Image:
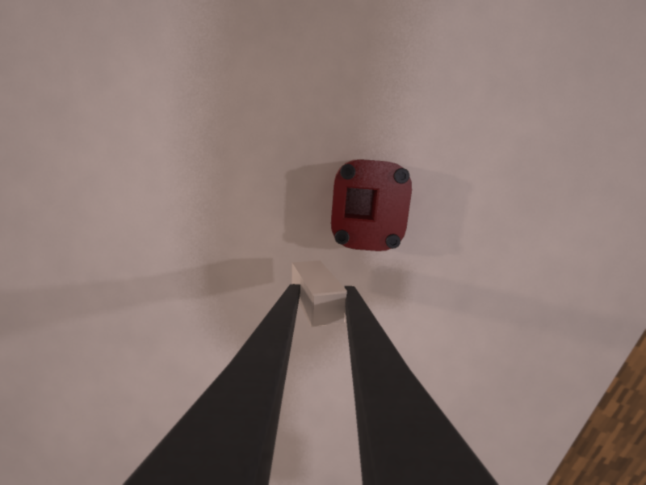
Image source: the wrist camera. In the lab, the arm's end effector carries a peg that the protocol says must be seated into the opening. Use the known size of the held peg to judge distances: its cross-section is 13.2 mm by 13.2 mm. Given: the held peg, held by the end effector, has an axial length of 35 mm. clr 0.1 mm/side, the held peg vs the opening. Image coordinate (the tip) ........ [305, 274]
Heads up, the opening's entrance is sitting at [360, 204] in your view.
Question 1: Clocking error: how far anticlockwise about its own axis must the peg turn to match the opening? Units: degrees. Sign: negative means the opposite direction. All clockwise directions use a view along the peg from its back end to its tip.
-2

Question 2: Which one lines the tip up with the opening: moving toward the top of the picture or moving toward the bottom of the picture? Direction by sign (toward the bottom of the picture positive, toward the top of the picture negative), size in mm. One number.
-32

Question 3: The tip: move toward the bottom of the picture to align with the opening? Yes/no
No

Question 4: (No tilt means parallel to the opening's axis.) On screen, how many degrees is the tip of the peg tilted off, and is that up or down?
2°, up

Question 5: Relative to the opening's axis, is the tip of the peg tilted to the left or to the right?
Left

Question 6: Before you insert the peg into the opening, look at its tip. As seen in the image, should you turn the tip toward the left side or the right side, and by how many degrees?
The right side, 19 degrees
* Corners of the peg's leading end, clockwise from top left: [293, 263], [318, 261], [317, 285], [292, 287]
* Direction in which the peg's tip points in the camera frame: [-0.30, -0.28, 0.91]
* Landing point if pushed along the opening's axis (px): [306, 272]
